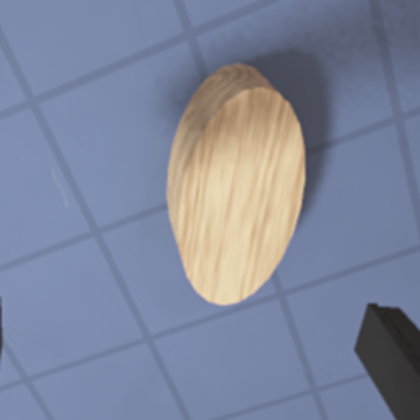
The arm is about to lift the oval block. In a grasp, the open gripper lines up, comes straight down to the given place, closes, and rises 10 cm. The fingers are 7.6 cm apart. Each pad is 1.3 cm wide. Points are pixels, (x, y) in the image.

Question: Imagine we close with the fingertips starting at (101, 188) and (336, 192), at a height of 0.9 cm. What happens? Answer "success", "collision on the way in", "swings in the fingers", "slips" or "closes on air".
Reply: success
